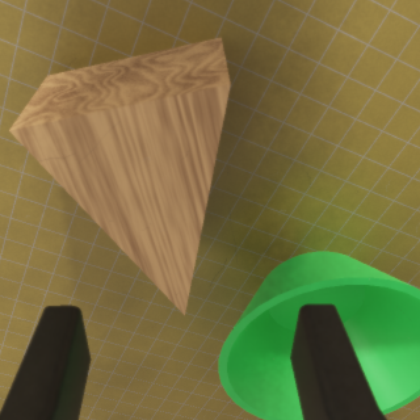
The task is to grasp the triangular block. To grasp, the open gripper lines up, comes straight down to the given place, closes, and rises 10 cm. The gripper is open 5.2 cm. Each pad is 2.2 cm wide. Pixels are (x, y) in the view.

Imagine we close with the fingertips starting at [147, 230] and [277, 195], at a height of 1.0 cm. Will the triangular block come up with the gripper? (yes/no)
yes
